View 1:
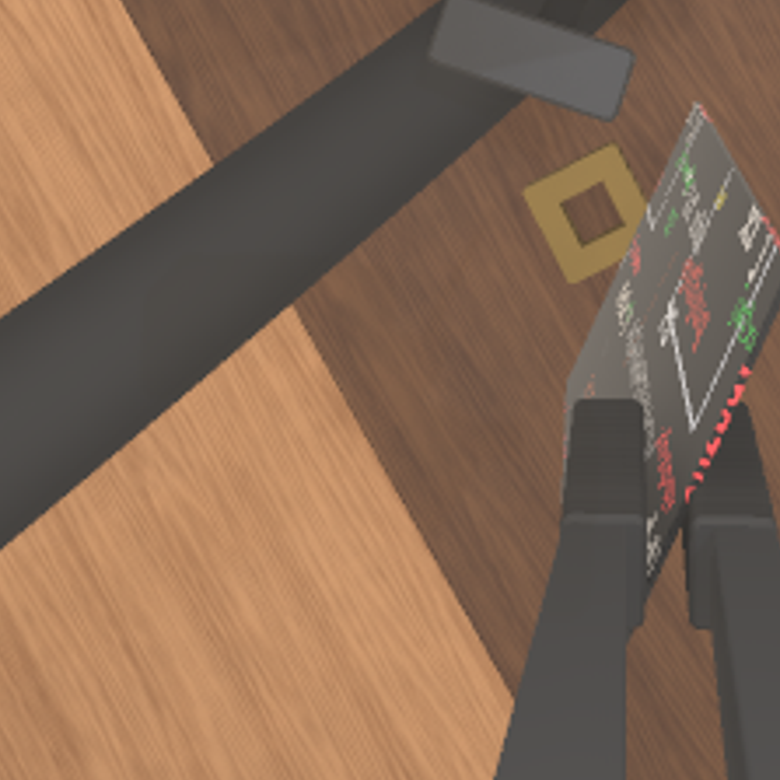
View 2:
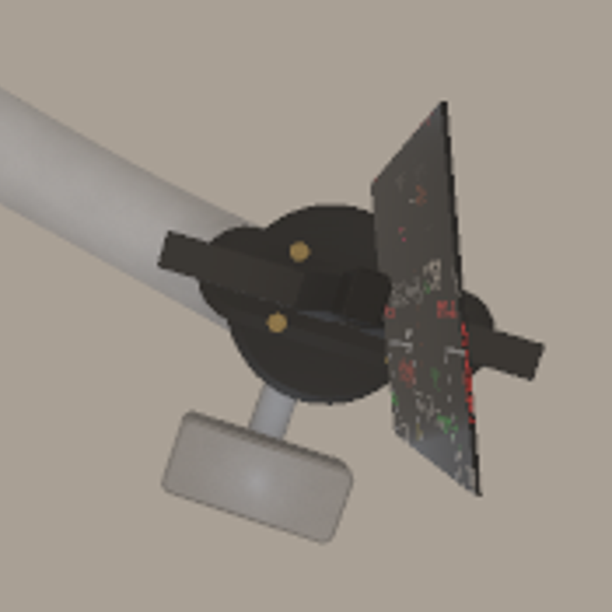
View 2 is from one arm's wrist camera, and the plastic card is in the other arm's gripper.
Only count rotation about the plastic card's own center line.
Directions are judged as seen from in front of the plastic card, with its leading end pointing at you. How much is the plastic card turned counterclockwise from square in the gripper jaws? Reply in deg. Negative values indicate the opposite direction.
24
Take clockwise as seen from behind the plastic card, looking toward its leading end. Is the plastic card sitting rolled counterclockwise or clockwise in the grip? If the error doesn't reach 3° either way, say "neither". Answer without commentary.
Clockwise
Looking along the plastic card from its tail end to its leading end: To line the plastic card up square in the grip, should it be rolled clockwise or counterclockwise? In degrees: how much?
Counterclockwise, 24°
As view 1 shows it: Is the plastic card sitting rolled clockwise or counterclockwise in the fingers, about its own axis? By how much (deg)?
Clockwise, 24°
